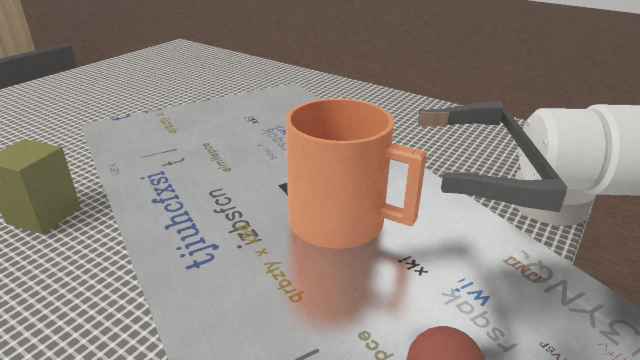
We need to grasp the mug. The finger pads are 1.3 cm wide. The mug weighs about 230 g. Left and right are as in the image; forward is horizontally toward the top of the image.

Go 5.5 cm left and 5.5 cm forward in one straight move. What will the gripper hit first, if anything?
The mug
